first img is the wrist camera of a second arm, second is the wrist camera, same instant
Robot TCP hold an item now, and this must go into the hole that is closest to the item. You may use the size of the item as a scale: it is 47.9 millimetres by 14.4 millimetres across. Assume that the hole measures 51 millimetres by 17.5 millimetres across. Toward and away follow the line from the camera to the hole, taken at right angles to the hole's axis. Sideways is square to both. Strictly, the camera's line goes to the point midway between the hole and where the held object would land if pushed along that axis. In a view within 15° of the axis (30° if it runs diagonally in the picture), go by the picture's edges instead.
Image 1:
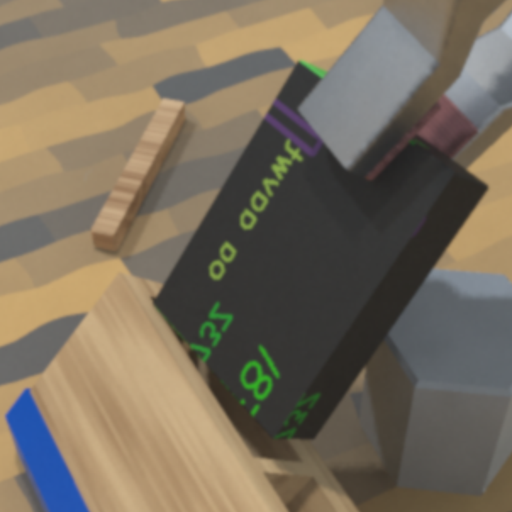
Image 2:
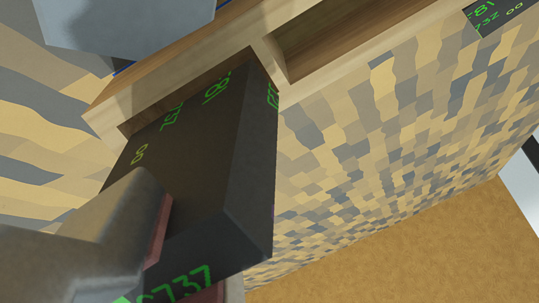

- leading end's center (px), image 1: (229, 370)
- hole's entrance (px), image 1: (223, 376)
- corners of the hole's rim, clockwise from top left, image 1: (149, 296), (198, 308), (303, 462), (253, 457)
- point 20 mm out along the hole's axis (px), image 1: (276, 313)
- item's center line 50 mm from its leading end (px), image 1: (347, 186)
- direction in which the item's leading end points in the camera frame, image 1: [-0.50, 0.81, 0.31]
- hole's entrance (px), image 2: (196, 109)
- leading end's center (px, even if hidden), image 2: (202, 115)
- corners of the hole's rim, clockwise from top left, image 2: (116, 126), (249, 44), (279, 91), (150, 166)
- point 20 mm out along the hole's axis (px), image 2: (189, 136)
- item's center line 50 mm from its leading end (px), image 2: (166, 224)
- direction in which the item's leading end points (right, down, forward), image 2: [0.03, -0.55, 0.83]
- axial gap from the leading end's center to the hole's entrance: 3 mm
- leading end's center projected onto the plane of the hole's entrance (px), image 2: (203, 111)
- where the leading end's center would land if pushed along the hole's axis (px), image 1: (221, 379)
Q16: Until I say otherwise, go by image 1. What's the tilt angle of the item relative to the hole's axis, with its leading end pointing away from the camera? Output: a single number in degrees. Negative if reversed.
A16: -1.5
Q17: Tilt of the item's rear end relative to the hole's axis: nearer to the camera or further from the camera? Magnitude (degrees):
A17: further, 1.5 degrees
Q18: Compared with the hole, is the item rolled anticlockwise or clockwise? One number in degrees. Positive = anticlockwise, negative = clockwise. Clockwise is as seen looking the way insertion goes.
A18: +3.3
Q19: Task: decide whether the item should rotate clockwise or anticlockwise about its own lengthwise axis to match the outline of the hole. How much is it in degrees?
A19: clockwise, 3.3 degrees
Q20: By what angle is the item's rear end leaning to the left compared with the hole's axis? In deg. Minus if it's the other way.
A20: +6.7
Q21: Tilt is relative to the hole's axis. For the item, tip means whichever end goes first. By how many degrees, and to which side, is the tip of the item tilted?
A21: 6.7° to the right
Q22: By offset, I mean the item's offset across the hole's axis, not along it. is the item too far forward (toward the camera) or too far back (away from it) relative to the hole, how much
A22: too far forward, 2 mm
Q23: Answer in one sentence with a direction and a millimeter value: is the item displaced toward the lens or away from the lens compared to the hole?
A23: It is displaced 2 mm toward the lens.
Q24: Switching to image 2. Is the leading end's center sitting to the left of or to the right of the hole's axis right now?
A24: right
